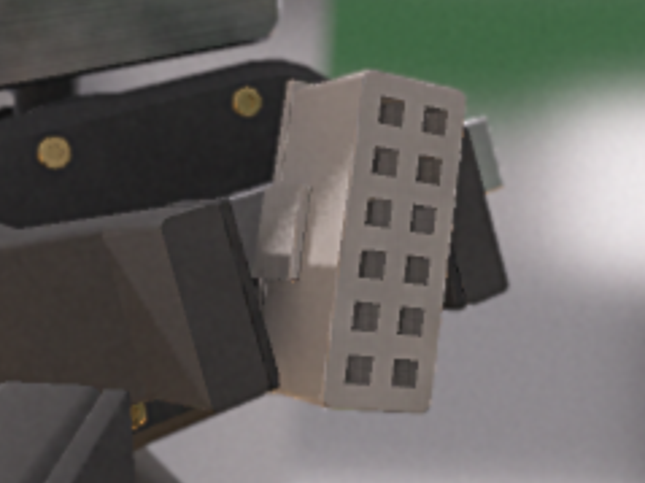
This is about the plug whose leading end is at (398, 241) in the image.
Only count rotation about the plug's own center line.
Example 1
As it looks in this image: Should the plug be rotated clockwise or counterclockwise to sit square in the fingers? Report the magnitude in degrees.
25.2° counterclockwise
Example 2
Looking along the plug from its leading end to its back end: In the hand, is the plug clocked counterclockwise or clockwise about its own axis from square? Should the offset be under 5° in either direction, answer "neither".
Clockwise
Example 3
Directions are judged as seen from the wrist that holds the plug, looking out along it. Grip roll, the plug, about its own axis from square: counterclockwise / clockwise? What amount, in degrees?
25.2° counterclockwise
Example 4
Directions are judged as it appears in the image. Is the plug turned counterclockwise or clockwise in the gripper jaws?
Clockwise
